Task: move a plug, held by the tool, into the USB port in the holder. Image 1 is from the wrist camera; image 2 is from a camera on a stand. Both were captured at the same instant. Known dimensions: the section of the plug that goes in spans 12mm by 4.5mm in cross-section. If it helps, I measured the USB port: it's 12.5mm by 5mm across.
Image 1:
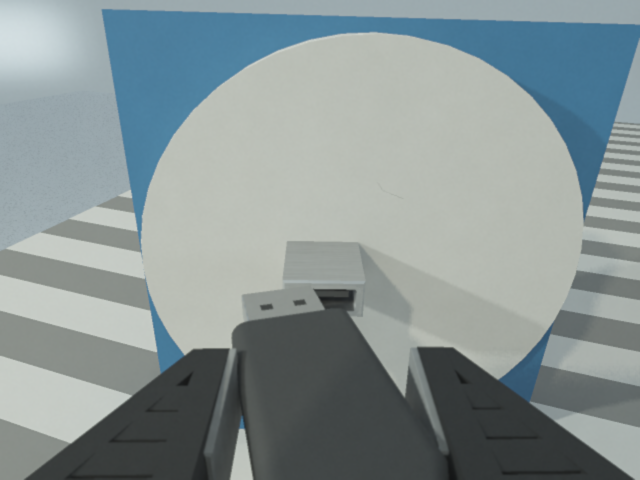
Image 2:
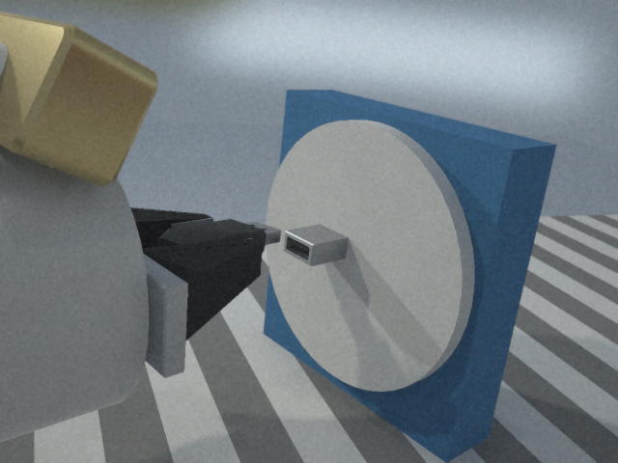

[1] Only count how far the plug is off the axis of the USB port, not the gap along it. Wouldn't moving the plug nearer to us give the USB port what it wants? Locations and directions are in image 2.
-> Yes
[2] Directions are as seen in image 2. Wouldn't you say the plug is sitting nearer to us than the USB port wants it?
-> No
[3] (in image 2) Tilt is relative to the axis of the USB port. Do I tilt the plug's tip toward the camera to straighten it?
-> Yes.
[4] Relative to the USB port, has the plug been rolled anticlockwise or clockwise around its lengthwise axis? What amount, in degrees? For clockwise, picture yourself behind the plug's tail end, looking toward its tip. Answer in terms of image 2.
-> 1 degree anticlockwise
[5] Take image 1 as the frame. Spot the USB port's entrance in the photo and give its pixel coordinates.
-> x=323, y=299
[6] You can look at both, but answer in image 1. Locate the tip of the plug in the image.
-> x=277, y=301
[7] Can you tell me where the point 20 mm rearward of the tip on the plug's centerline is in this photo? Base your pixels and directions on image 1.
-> x=305, y=370
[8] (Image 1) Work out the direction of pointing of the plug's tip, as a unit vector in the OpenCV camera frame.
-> [-0.27, -0.34, 0.90]
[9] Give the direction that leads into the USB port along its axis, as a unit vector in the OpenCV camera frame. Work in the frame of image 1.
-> [-0.01, -0.44, 0.90]
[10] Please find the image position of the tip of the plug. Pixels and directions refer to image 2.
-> x=267, y=231
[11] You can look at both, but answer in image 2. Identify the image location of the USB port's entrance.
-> x=297, y=248
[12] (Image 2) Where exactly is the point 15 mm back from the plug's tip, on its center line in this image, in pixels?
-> x=240, y=237
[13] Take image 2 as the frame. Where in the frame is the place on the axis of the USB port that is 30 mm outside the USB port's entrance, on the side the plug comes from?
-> x=226, y=263
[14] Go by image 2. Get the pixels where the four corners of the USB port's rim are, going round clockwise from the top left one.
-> x=287, y=236, x=309, y=247, x=308, y=260, x=285, y=248
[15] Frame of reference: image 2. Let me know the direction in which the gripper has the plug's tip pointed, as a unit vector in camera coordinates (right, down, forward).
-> [0.55, -0.11, 0.83]
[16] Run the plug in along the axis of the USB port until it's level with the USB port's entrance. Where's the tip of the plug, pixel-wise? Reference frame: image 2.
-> x=284, y=228
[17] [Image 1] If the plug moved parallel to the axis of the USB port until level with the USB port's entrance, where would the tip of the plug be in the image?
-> x=280, y=277
